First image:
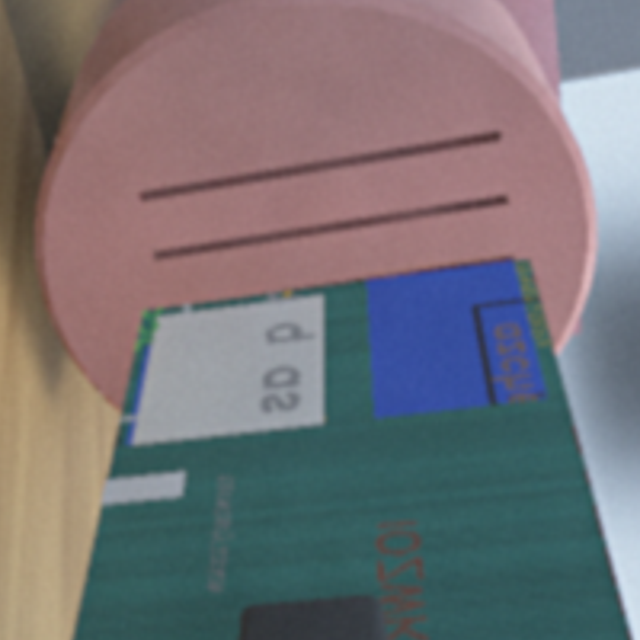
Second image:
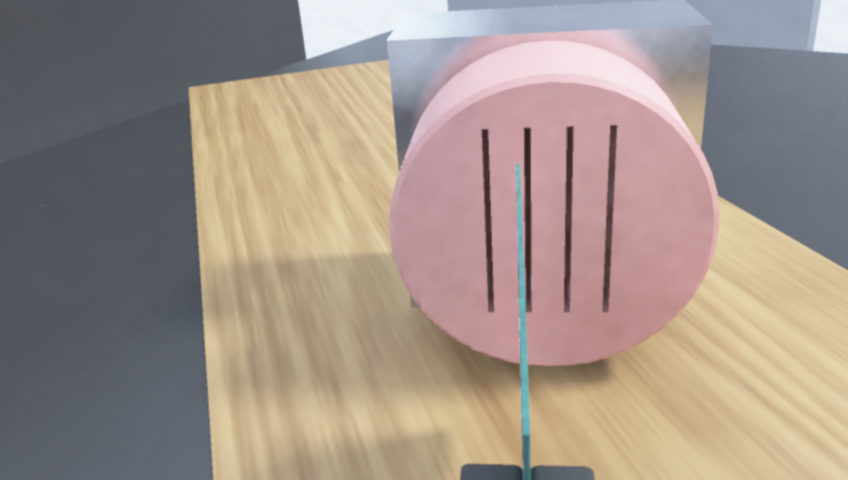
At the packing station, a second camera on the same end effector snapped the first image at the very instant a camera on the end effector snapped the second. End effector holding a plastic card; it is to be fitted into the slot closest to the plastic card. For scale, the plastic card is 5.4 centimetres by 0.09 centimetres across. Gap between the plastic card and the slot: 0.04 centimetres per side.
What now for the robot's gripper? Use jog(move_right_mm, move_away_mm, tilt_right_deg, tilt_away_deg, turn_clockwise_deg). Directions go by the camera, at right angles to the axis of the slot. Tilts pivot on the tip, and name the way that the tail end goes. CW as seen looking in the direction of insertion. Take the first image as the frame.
jog(0.2, 2.3, 2, -1, 0)
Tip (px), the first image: x=331, y=286
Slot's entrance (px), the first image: x=327, y=228
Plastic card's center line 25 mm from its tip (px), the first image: x=332, y=393
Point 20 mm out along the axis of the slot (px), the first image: x=333, y=294
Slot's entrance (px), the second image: x=528, y=225
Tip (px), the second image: x=519, y=264
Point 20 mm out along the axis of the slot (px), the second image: x=529, y=261
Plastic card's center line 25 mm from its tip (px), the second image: x=521, y=325
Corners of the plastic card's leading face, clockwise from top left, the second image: x=516, y=168, x=520, y=168, x=523, y=349, x=519, y=349
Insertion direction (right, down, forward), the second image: [0.11, -0.45, 0.89]
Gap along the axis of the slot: 22 mm
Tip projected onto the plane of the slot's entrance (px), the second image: x=519, y=226
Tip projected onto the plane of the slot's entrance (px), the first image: x=324, y=215
